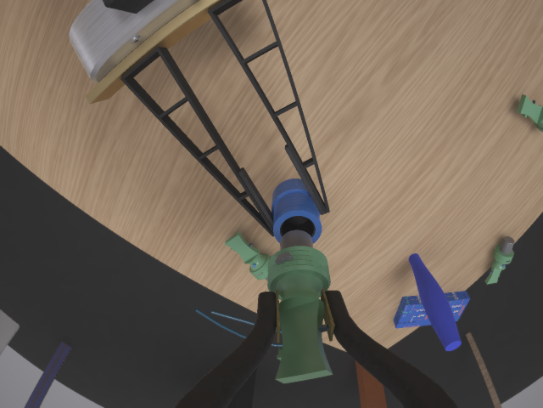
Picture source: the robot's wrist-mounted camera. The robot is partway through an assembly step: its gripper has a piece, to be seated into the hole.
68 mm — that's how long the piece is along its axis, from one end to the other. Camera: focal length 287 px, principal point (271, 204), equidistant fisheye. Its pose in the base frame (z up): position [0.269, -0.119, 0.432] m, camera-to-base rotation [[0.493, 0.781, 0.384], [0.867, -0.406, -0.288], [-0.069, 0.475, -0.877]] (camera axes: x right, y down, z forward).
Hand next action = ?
Tilt the piece's back end 6° to the near side, pivoting on its tip. Move the piece 1.1 mm right and 1.0 mm to the near side. Then push it straight in.
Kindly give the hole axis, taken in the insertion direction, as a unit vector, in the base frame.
[-0.08, 0.00, -1.00]
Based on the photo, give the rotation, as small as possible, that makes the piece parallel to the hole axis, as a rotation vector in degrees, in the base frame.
[-2, -5, 0]
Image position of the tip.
(296, 241)
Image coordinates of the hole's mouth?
(297, 230)
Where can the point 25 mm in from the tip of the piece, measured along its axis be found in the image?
(298, 281)
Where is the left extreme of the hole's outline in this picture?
(281, 231)
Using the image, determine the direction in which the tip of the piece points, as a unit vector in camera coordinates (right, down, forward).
[0.01, -0.62, 0.79]
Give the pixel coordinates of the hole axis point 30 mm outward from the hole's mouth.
(300, 272)
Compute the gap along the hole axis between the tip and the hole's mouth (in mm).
7.2 mm
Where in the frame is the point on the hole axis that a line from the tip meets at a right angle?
(298, 239)
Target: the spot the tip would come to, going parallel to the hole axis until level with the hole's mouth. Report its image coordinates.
(295, 232)
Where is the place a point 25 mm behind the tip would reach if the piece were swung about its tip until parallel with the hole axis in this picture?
(298, 278)
